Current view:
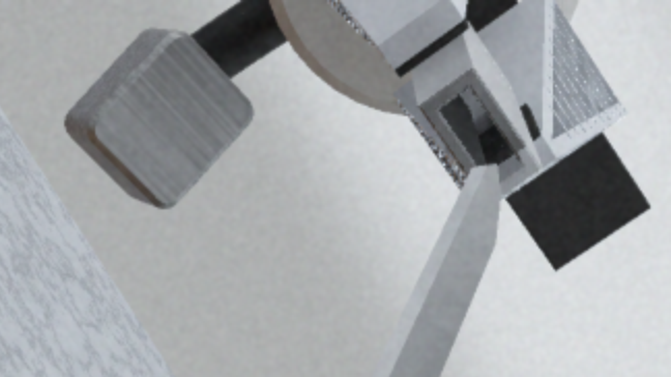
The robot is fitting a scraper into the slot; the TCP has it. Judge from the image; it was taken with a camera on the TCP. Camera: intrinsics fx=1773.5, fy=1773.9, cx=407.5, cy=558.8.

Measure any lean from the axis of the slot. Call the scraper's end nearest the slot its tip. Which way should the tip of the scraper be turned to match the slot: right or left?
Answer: Left
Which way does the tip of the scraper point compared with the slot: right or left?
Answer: Right
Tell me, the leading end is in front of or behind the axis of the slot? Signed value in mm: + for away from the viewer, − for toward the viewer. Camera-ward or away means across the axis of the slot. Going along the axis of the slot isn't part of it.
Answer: 0
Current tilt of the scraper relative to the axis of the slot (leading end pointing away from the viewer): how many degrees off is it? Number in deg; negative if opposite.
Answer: -3
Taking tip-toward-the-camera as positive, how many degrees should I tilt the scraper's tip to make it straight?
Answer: -3 degrees
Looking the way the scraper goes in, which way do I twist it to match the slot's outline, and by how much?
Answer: Counterclockwise, 28°
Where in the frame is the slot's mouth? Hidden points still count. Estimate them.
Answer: [481, 139]
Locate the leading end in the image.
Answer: [495, 180]
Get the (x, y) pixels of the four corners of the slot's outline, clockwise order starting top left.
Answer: [438, 110], [469, 88], [523, 168], [493, 189]
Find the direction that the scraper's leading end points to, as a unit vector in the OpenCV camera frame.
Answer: [0.22, -0.58, 0.78]
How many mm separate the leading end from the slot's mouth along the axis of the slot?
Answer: 21 mm
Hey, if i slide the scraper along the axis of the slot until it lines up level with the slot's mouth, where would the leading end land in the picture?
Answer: [482, 137]
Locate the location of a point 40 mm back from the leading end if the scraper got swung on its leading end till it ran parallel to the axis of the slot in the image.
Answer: [526, 285]
